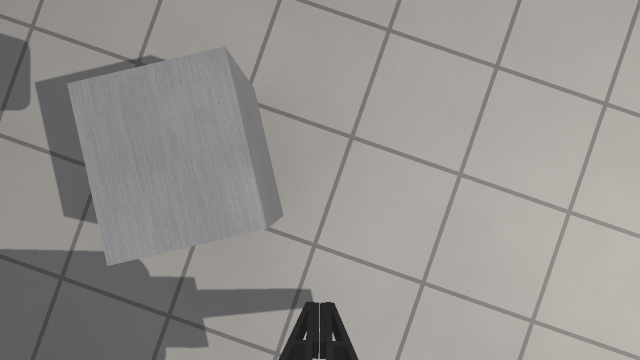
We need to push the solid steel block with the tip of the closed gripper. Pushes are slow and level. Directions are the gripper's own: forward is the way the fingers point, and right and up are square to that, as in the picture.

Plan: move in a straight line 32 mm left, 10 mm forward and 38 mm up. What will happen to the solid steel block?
It slides along with almost no turn.

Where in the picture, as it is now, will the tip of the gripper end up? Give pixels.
(237, 202)

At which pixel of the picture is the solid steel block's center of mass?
(194, 161)

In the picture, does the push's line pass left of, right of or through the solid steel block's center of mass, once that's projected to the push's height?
Through it

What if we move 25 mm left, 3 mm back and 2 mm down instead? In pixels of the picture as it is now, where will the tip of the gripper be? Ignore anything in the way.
(251, 319)

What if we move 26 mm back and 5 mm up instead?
(319, 349)
